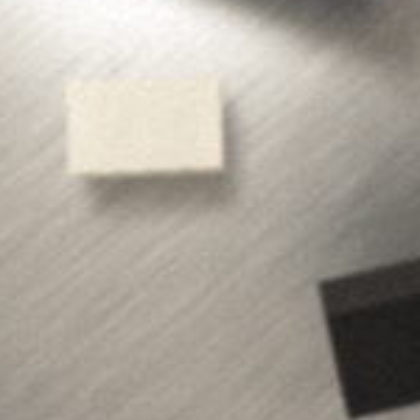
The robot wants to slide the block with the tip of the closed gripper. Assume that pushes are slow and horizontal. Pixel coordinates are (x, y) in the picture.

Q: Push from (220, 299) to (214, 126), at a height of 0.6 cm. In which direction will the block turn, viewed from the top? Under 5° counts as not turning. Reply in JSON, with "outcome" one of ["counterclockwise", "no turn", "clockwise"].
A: {"outcome": "counterclockwise"}
